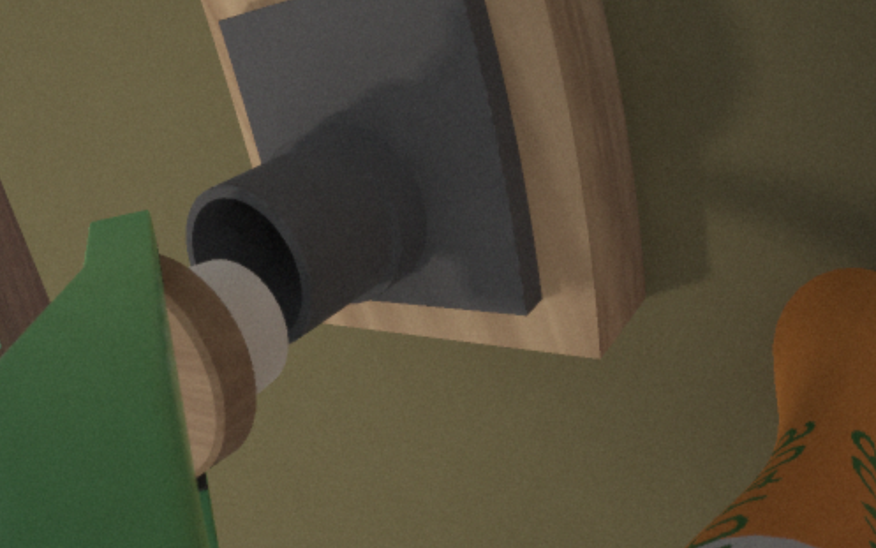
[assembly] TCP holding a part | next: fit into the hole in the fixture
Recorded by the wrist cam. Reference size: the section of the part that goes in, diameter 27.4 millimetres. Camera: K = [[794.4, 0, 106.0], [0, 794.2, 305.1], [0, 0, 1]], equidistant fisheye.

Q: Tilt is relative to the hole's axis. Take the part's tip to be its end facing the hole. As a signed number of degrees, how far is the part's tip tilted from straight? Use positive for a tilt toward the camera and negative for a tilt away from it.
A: -6.7°
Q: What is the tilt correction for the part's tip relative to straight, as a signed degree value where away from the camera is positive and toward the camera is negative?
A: -6.7°
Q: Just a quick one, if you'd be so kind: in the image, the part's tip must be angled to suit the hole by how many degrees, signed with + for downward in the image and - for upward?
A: -2.4°
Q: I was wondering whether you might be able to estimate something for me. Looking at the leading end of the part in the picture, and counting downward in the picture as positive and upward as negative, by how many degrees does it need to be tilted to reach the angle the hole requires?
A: -2.4°
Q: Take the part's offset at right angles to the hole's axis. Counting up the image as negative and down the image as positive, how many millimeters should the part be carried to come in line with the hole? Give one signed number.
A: -8 mm
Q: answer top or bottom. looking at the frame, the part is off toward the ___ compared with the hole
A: bottom
